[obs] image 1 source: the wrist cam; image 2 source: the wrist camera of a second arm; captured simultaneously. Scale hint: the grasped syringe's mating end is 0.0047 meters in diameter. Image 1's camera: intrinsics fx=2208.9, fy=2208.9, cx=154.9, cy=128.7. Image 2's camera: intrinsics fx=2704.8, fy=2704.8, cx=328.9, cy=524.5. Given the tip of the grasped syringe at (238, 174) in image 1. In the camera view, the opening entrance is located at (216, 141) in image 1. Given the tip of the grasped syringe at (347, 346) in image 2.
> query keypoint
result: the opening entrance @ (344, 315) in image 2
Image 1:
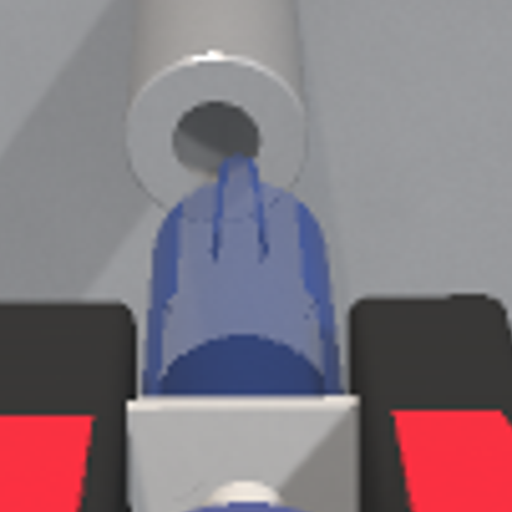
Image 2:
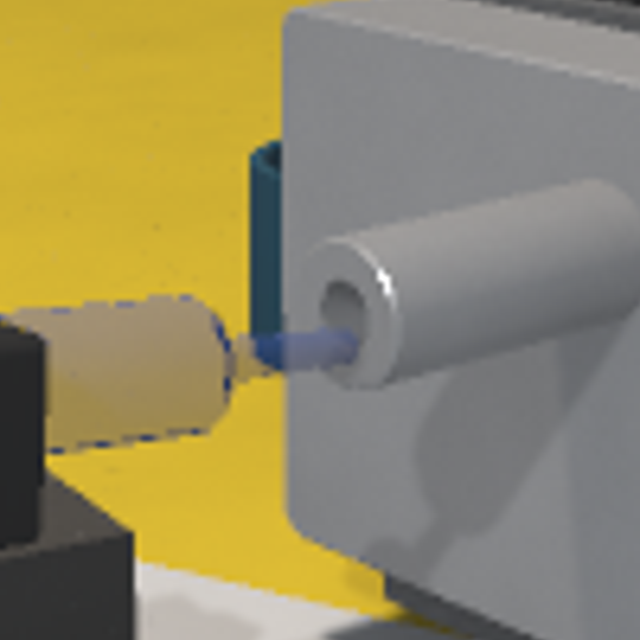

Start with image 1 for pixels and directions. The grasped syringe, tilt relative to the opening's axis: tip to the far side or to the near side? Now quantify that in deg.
6° to the far side

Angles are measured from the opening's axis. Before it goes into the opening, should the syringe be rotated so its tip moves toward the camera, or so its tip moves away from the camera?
It should be rotated so its tip moves toward the camera.

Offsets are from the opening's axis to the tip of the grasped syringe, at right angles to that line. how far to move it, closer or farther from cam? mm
closer, 2.7 mm

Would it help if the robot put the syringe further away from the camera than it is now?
No

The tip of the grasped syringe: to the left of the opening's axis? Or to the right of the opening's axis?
right
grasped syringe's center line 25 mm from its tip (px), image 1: (240, 278)
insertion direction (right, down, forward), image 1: [0.02, -0.42, 0.91]
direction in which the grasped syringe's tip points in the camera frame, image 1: [0.03, -0.31, 0.95]
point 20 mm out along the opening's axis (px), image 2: (199, 352)
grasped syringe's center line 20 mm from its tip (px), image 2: (201, 363)
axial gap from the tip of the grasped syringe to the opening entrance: 1.4 mm
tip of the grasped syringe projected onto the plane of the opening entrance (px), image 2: (356, 343)
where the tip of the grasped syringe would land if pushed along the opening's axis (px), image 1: (238, 168)
